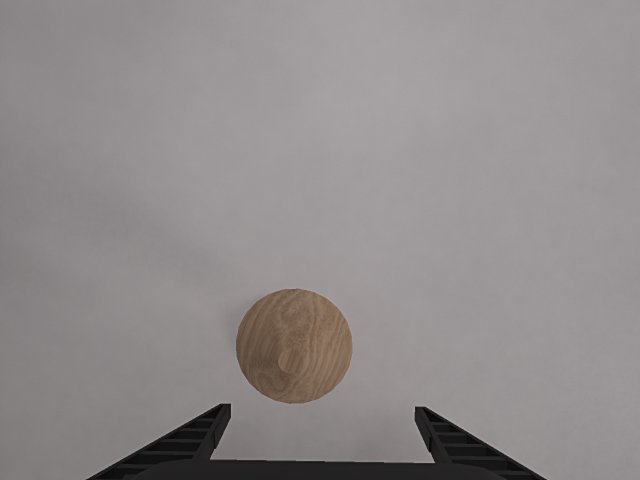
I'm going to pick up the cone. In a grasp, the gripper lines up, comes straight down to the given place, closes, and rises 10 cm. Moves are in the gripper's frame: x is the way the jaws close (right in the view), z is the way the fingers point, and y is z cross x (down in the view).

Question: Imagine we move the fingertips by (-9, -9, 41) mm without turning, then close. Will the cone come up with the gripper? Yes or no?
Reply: No

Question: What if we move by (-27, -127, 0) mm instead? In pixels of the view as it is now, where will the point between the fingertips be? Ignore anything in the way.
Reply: (253, 71)

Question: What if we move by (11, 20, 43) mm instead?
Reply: (344, 408)

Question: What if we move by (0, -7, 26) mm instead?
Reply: (323, 368)

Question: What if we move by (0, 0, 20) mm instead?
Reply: (322, 388)

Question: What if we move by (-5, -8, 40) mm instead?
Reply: (313, 355)

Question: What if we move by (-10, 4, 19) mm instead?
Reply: (299, 399)
